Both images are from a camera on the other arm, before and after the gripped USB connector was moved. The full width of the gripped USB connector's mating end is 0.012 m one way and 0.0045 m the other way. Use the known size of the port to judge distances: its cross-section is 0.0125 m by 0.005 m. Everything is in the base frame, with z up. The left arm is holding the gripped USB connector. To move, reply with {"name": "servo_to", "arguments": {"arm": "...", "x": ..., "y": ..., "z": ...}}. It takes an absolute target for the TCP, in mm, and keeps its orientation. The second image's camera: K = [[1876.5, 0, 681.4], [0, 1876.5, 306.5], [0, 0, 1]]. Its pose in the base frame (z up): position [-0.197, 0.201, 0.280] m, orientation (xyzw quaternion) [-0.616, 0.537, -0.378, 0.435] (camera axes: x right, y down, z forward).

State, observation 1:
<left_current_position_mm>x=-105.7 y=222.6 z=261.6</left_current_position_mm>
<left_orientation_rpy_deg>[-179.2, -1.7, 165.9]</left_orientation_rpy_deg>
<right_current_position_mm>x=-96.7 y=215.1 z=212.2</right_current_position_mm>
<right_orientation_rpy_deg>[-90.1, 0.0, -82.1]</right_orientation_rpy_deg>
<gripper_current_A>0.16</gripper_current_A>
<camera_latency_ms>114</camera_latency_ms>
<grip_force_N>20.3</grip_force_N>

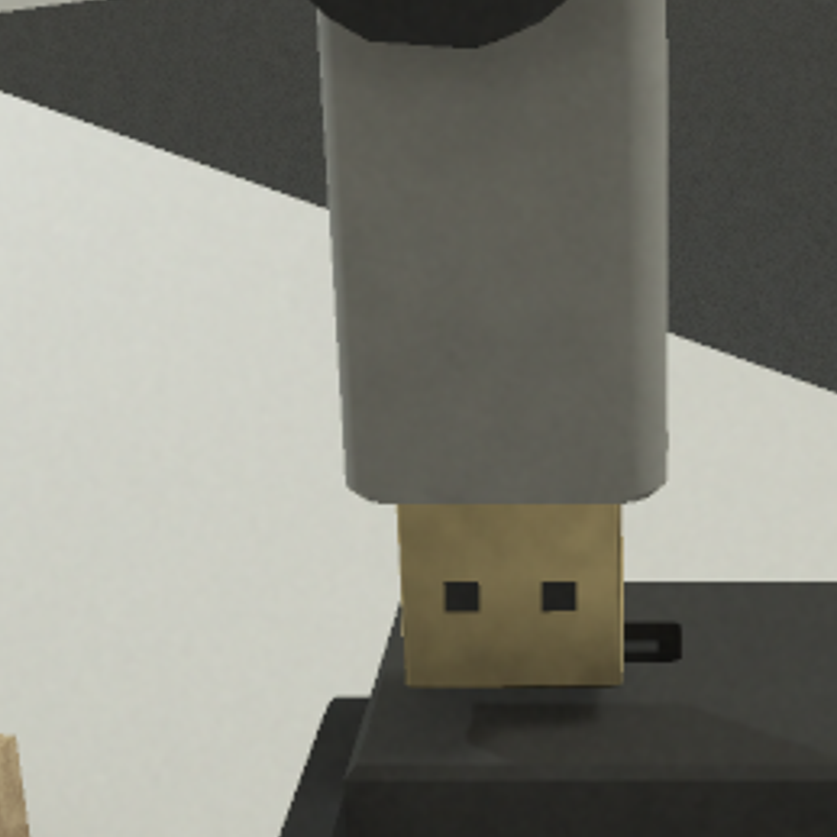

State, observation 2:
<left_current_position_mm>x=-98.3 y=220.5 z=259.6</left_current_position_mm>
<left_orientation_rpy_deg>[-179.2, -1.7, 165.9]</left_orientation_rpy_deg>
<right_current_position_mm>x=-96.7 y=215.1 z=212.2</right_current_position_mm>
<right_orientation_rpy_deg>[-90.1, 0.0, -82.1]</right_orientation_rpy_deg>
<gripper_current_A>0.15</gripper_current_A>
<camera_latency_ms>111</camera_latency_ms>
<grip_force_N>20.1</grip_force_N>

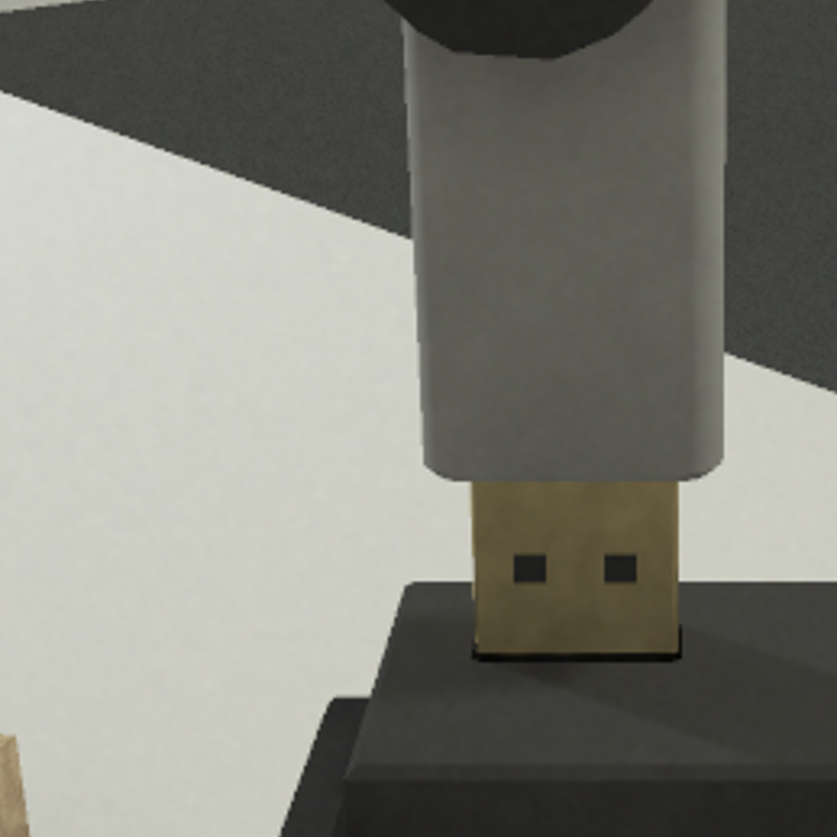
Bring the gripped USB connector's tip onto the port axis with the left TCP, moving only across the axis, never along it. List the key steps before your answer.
Now at x=-98.3 y=220.5 z=259.6
Move by x=-0.1 y=0.1 z=0.0
x: -98.3 - 0.1 = -98.4
y: 220.5 + 0.1 = 220.6
z: 259.6 + 0.0 = 259.6
=> {"name": "servo_to", "arguments": {"arm": "left", "x": -98.4, "y": 220.6, "z": 259.6}}
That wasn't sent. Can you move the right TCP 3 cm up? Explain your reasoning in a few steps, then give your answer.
Now at x=-96.7 y=215.1 z=212.2
Move by x=0.0 y=0.0 z=30.0
x: -96.7 + 0.0 = -96.7
y: 215.1 + 0.0 = 215.1
z: 212.2 + 30.0 = 242.2
=> {"name": "servo_to", "arguments": {"arm": "right", "x": -96.7, "y": 215.1, "z": 242.2}}
